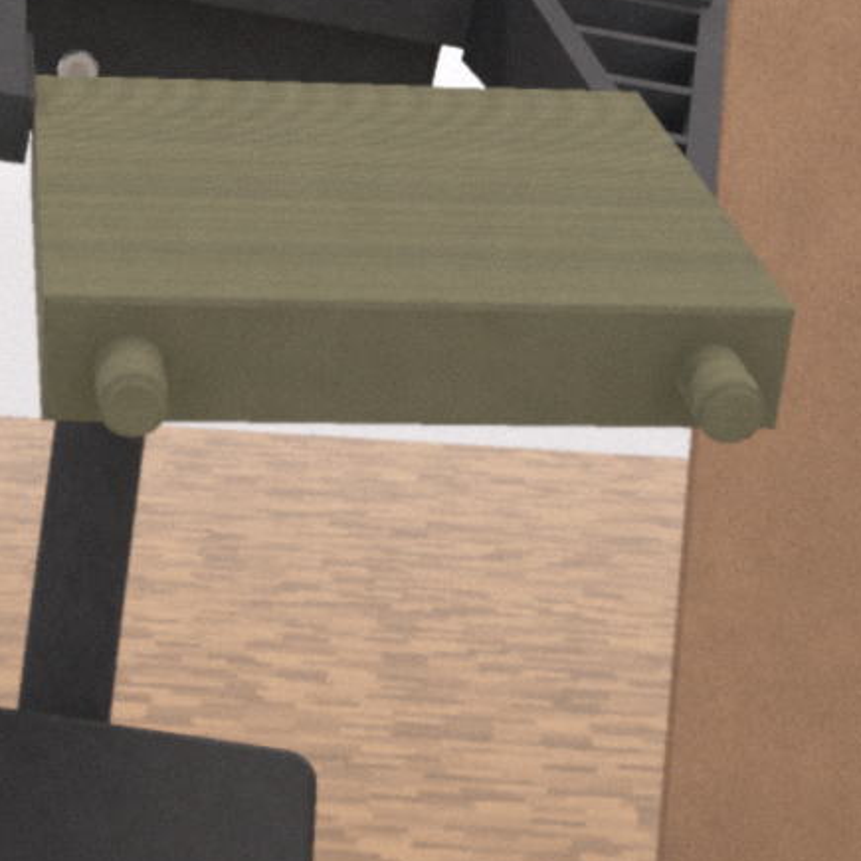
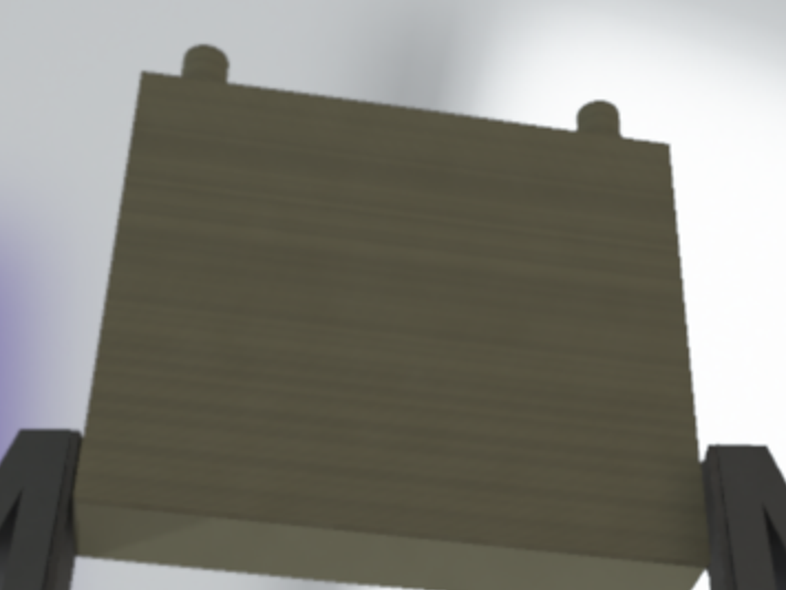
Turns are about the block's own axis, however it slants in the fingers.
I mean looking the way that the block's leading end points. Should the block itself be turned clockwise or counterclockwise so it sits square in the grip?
counterclockwise
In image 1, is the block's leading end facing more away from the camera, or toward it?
toward
